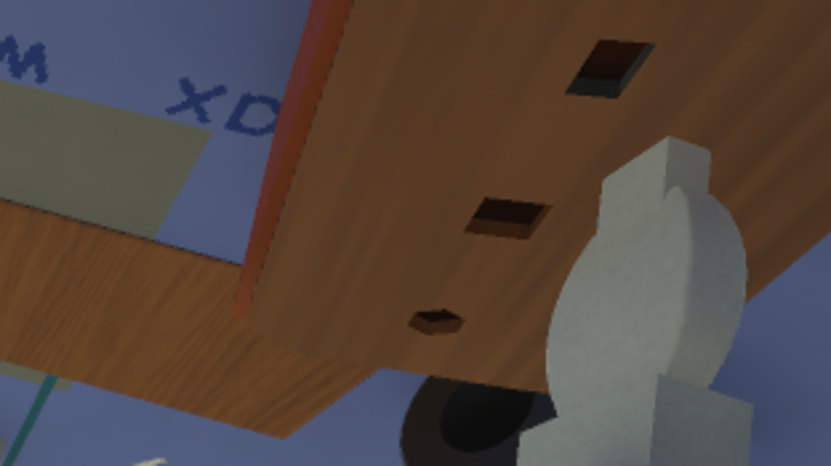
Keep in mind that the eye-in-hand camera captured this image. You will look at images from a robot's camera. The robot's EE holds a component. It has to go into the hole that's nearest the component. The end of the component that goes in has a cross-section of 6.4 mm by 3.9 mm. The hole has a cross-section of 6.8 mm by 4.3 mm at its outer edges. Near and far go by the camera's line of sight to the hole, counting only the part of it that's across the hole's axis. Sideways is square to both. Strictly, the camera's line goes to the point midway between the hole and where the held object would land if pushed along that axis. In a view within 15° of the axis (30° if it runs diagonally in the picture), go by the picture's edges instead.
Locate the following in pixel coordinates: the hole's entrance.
[608, 69]
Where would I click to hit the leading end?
[655, 164]
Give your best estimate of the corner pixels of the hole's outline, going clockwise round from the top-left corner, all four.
[599, 39], [657, 43], [617, 98], [563, 94]
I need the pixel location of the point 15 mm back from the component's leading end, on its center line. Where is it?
[639, 322]
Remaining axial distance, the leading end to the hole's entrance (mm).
9.1 mm
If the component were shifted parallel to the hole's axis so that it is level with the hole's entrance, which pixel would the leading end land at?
[670, 71]
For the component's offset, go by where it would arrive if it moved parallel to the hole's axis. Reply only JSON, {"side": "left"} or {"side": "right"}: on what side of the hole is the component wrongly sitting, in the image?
{"side": "right"}
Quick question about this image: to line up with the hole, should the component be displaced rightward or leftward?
It should be displaced leftward.
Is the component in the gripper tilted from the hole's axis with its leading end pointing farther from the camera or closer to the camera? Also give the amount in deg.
1° farther
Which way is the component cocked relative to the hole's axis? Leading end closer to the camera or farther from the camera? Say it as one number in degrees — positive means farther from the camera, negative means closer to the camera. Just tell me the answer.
1
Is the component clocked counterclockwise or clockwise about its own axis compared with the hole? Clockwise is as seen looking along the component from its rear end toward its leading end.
Clockwise
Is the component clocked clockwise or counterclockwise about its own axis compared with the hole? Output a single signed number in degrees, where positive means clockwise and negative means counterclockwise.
20
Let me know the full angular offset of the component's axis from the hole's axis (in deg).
2
